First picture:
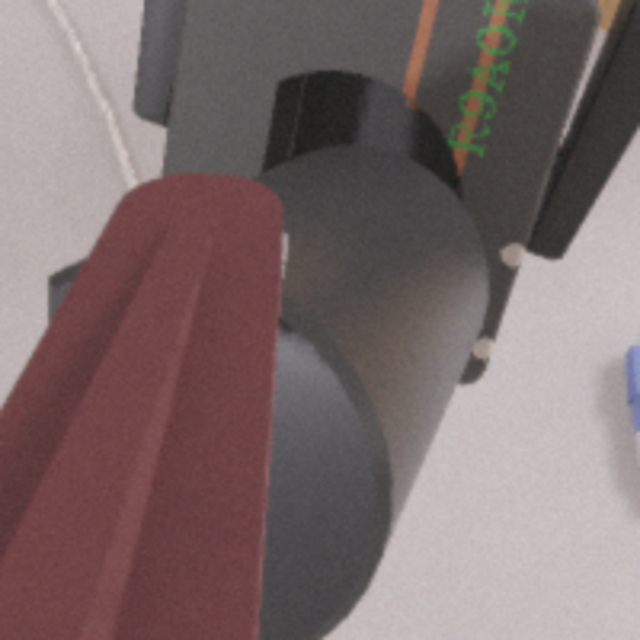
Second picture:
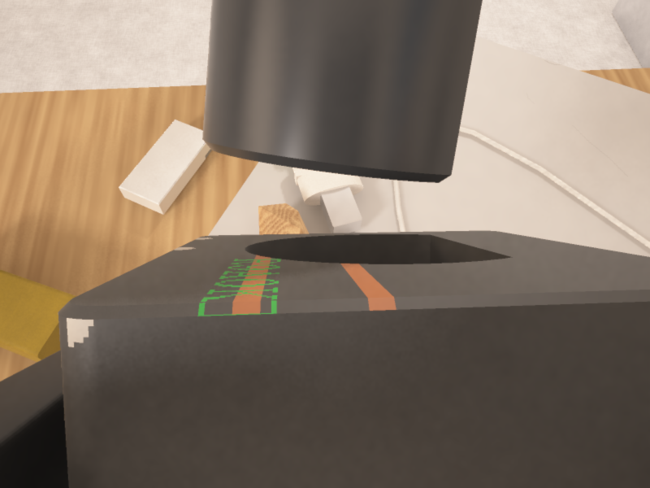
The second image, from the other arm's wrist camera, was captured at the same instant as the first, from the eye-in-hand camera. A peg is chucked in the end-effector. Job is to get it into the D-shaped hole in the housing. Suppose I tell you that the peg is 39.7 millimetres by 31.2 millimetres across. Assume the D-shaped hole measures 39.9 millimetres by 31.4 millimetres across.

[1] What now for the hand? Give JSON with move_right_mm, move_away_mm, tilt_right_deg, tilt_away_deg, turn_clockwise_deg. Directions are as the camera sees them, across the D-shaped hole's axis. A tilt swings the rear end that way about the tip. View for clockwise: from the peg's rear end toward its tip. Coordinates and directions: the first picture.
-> {"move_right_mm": -7.2, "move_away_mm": -5.6, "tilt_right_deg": 8, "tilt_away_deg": 7, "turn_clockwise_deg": 8}
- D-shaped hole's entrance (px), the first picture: (330, 205)
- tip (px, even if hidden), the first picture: (352, 284)
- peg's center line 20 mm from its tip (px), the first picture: (320, 318)
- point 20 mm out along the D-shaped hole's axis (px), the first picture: (310, 253)
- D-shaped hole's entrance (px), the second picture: (385, 245)
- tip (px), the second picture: (335, 162)
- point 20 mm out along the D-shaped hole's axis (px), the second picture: (385, 102)
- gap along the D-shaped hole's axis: 12.2 mm
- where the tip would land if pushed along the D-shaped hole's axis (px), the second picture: (336, 241)
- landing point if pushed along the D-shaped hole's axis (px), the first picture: (362, 254)
